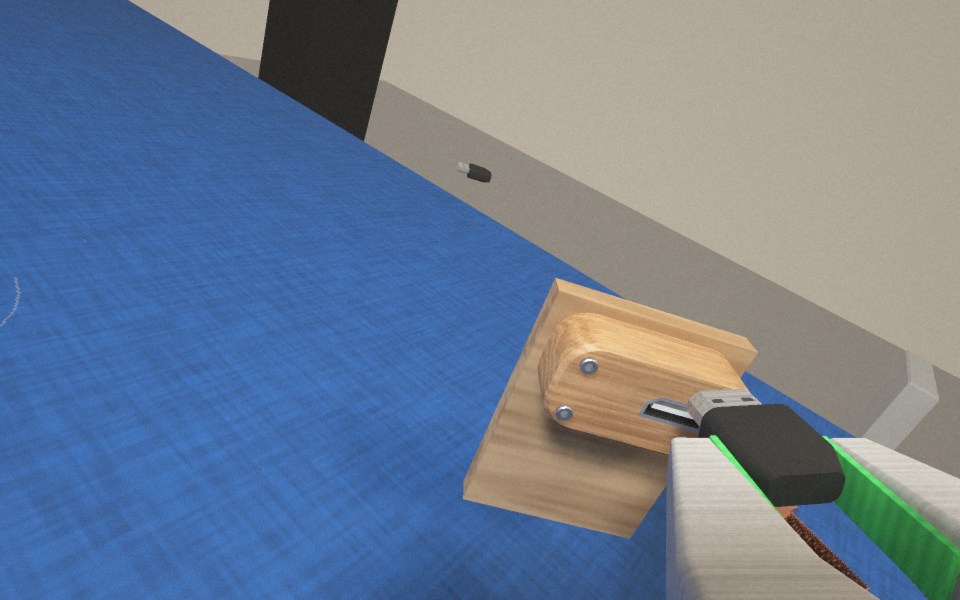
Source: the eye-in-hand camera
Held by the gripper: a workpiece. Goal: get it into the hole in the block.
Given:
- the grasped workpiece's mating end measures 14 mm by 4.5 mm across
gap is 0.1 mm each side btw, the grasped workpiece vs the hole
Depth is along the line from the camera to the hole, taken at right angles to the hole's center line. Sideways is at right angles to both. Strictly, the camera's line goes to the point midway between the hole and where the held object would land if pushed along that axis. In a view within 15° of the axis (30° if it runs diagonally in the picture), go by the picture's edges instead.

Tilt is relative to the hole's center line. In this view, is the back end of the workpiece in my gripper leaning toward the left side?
No
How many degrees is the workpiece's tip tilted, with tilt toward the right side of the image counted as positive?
-8°
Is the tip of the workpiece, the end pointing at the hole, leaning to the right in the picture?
No
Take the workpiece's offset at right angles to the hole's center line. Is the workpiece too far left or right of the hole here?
right
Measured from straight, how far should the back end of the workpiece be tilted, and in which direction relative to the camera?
3°, away from the camera
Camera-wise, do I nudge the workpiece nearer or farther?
farther
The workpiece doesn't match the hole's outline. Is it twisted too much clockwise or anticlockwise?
anticlockwise
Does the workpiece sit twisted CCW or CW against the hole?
It sits twisted 18° CCW.
